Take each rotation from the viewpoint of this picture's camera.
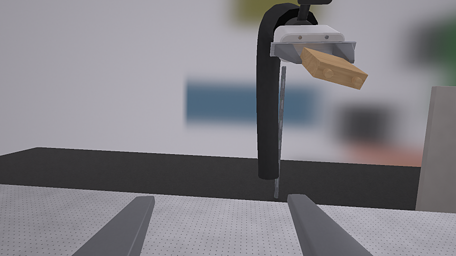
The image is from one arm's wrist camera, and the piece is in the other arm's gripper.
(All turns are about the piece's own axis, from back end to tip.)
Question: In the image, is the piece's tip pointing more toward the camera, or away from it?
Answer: Toward
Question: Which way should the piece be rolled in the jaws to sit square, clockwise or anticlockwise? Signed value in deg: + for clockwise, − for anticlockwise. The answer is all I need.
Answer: -16
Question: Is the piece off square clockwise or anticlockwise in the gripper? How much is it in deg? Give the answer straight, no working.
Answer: Clockwise, 16 deg
